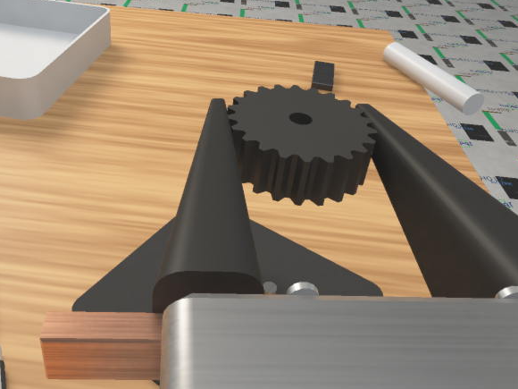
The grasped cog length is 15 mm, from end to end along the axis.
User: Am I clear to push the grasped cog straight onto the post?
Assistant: Yes. It's lined up and straight, so push it straight on.
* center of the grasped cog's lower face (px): (292, 159)
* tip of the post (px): (269, 287)
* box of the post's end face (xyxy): [262, 281, 277, 292]
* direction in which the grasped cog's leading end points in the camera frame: [-0.06, 0.86, 0.52]
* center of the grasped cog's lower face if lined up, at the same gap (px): (294, 160)
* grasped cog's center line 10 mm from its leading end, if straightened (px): (298, 132)
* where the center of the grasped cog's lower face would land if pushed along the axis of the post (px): (268, 286)
